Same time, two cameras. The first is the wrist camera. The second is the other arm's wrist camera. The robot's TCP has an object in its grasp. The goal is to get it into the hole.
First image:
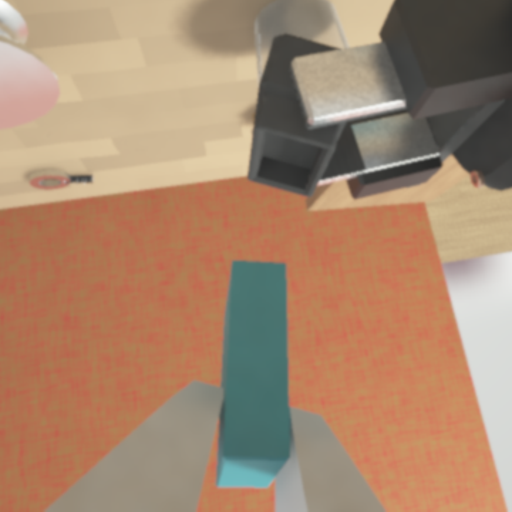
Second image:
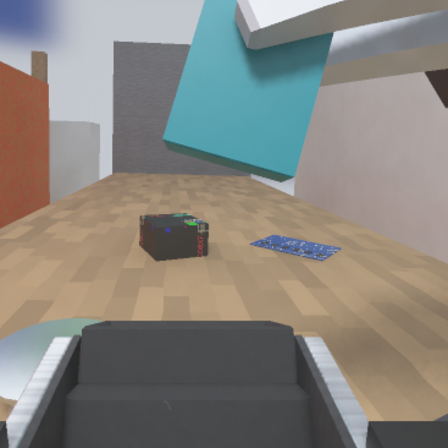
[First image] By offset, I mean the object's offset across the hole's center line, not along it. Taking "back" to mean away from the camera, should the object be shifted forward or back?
back
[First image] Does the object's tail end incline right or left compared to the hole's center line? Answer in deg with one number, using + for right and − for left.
13.1
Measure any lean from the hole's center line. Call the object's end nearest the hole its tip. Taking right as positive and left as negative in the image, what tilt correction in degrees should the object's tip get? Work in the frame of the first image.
13.1°
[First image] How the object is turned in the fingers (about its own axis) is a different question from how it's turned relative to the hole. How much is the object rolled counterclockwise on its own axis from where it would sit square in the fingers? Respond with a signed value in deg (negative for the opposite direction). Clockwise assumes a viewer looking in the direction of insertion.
1.9
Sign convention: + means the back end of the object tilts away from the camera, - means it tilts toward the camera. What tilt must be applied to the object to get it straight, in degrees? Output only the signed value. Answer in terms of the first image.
+16.7
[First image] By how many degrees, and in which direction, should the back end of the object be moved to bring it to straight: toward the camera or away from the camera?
16.7°, away from the camera
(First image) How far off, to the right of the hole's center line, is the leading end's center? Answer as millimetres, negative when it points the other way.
0.3
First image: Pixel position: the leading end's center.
[252, 291]
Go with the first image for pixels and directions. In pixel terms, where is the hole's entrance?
[285, 166]
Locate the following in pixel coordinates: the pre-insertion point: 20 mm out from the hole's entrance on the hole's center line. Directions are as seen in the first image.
[263, 247]
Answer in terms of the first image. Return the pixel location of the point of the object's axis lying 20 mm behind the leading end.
[250, 394]
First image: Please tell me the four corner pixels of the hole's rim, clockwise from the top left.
[263, 133], [323, 149], [304, 193], [255, 180]
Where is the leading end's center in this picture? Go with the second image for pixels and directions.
[225, 163]
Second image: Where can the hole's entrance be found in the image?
[187, 323]
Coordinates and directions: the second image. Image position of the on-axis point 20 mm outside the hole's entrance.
[188, 215]
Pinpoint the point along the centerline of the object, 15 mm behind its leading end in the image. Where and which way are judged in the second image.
[245, 95]
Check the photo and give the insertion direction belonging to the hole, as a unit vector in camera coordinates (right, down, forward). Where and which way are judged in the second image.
[0.00, 0.95, -0.31]
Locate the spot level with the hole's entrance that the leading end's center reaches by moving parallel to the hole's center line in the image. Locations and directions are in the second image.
[230, 323]
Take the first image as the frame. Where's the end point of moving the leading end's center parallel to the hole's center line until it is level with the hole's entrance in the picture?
[290, 154]
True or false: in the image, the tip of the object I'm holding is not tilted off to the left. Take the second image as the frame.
False
